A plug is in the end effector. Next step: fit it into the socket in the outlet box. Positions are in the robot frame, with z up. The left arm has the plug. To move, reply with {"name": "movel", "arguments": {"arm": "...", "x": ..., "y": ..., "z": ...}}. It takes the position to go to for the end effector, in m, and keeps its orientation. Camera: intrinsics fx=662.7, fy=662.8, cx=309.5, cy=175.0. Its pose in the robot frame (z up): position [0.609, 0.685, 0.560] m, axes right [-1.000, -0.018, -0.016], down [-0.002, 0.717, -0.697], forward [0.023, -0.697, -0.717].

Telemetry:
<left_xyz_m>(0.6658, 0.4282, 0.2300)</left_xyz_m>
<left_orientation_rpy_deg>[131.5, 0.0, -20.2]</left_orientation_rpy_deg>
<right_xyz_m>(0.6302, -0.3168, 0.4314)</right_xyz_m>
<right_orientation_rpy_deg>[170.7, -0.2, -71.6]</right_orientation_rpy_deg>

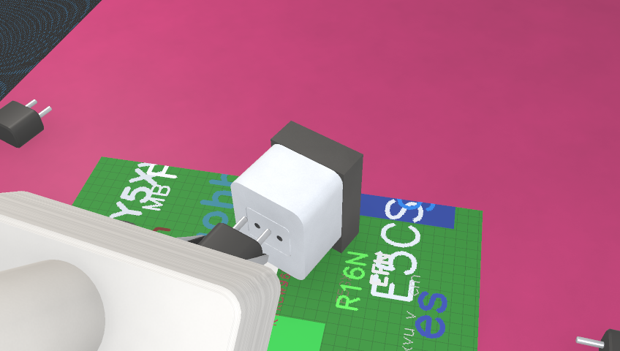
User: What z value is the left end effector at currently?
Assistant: 0.2300 m
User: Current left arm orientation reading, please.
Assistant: [131.5, 0.0, -20.2]
